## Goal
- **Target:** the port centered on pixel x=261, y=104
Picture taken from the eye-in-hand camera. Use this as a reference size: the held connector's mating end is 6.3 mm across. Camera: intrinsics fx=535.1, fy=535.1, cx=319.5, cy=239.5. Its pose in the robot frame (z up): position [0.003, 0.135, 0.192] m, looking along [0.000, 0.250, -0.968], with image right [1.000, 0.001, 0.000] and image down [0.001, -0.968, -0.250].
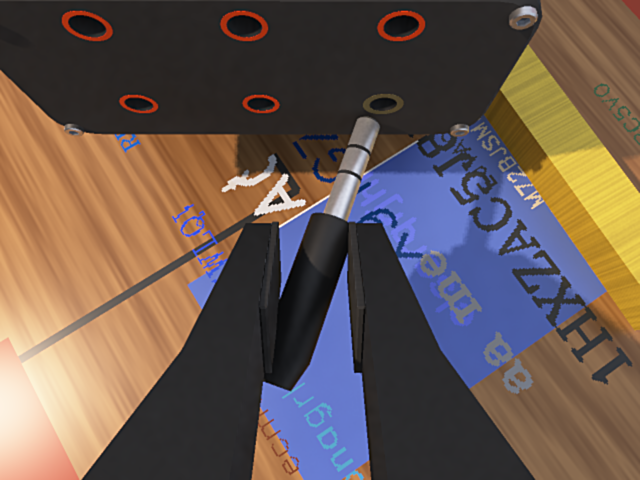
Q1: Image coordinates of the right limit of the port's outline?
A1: (275, 104)
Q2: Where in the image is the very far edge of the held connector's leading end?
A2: (368, 125)
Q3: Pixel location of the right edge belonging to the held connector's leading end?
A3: (377, 123)
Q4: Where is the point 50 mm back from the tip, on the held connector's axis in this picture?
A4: (306, 298)
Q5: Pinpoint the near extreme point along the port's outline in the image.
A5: (259, 97)
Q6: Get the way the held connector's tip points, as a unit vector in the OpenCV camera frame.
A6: [0.33, -0.90, 0.28]
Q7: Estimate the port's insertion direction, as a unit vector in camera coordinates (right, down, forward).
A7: [0.00, -0.97, 0.25]
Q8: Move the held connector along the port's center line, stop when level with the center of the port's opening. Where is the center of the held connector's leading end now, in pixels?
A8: (369, 115)
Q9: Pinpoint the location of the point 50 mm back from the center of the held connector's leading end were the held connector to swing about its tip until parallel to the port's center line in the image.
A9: (374, 311)
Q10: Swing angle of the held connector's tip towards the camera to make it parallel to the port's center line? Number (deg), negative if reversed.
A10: 2.5
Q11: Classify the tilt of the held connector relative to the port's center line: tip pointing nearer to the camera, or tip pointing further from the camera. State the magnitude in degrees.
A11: further, 2.5°
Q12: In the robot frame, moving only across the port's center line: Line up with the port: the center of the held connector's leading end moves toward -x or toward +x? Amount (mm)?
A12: -x, 27.9 mm
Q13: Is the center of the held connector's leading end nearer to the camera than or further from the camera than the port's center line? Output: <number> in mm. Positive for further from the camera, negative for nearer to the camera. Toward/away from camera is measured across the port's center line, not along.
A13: 5.6
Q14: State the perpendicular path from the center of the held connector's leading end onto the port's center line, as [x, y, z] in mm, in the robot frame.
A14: [-27.9, 0.0, 5.9]
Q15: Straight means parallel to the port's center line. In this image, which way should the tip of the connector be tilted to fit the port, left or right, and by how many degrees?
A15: Left, 19.0 degrees
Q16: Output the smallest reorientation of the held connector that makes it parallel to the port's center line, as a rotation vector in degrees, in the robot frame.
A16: [3, 0, 19]
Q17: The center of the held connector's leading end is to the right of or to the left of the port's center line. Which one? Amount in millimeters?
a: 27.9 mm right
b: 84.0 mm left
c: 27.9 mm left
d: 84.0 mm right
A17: a
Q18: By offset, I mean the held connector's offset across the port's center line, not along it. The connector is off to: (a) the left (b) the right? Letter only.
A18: b
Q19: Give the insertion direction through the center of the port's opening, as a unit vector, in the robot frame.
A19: [0.00, 1.00, 0.00]
